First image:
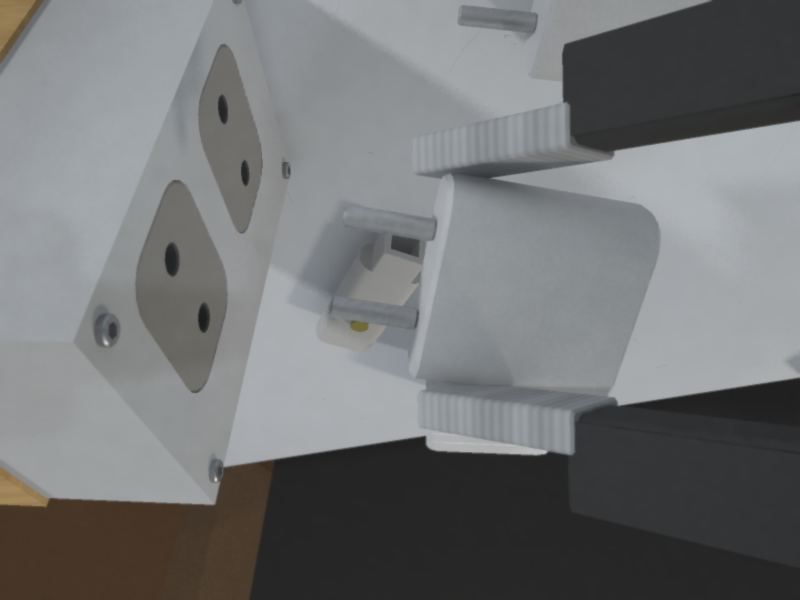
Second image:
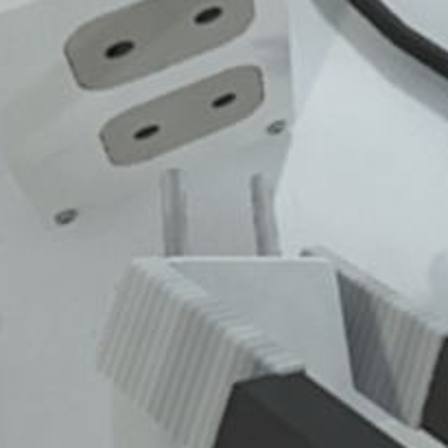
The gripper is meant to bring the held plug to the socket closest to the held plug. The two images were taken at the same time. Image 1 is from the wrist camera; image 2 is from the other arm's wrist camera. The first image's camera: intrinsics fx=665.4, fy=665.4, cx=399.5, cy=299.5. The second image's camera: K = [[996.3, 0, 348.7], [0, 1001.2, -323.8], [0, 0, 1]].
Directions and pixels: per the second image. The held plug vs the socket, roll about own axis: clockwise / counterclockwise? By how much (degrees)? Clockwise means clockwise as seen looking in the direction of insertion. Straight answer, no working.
Clockwise, 31 deg
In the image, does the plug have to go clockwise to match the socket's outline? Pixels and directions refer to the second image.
No.
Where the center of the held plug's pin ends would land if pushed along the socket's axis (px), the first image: (193, 261)
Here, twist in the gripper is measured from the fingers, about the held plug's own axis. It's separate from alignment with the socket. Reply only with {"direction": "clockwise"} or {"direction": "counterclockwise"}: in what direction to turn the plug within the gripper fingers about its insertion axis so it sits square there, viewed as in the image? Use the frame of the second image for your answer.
{"direction": "clockwise"}
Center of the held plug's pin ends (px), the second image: (217, 174)
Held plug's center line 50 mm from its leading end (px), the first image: (584, 301)
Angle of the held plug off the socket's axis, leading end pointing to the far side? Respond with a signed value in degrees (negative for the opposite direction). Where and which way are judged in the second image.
1
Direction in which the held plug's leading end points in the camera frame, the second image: [-0.18, -0.68, 0.71]
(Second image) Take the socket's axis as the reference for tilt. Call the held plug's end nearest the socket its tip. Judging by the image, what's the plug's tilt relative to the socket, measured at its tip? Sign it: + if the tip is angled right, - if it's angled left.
13°
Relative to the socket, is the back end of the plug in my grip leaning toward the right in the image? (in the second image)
No
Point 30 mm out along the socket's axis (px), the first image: (340, 291)
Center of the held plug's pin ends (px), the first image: (336, 261)
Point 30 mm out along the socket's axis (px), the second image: (208, 173)
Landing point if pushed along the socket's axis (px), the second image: (175, 42)
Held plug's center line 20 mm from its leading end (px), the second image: (226, 290)
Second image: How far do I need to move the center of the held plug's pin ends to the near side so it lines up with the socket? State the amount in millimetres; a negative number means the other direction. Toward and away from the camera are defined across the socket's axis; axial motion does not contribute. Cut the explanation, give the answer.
6.0
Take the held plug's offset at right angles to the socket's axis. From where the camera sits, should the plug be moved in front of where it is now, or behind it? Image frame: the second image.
in front
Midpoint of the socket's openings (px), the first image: (189, 290)
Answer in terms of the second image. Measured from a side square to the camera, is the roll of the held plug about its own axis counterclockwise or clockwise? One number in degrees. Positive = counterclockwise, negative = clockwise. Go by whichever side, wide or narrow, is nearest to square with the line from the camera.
-28
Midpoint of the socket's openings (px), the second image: (164, 32)
